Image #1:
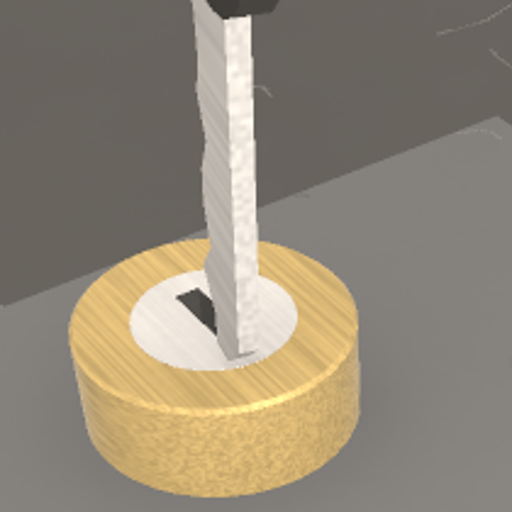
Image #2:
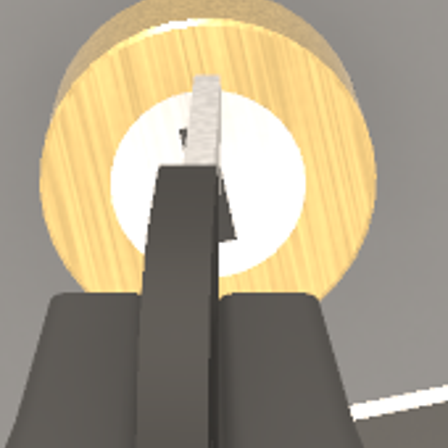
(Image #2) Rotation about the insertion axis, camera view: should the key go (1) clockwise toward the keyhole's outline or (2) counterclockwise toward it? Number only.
2

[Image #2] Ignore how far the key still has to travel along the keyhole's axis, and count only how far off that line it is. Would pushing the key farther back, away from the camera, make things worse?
No

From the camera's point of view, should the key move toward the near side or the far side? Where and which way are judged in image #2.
Toward the far side.

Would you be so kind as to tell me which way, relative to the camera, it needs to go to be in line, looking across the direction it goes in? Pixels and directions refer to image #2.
Away from the camera

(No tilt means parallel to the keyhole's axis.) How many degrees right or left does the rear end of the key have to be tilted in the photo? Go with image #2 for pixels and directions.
2.5° right.

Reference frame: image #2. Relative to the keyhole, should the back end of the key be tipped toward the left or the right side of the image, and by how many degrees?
Toward the right side, 2.5 degrees

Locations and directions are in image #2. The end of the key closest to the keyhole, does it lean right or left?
It leans right.
